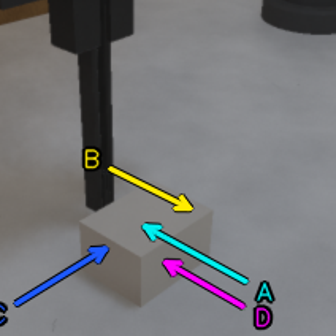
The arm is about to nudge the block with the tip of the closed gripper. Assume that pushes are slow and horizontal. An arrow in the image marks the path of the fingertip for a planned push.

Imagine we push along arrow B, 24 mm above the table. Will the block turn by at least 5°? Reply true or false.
true
